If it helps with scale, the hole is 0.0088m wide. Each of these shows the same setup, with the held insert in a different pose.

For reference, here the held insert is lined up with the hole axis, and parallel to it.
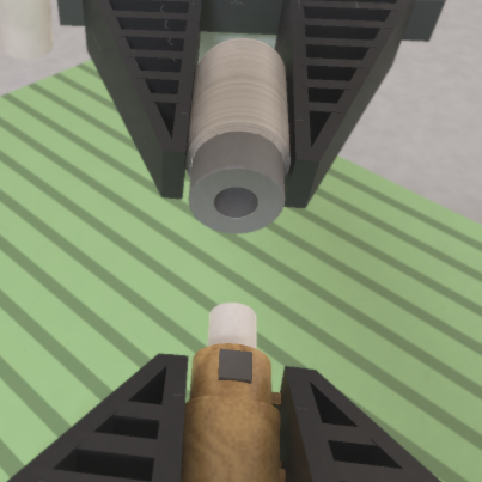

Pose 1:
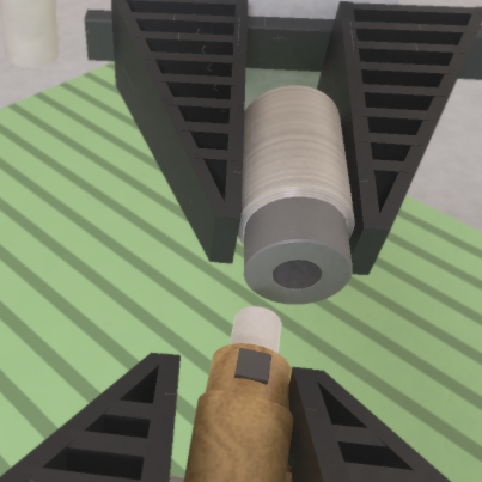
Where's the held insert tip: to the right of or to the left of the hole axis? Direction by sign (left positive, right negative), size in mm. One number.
+7.0

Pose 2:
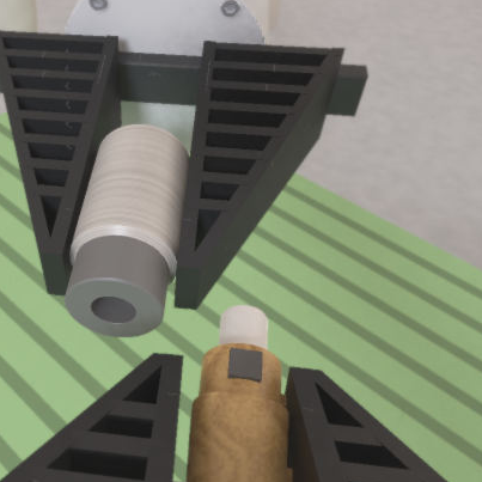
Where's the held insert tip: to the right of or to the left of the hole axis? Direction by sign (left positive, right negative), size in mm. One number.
-23.9
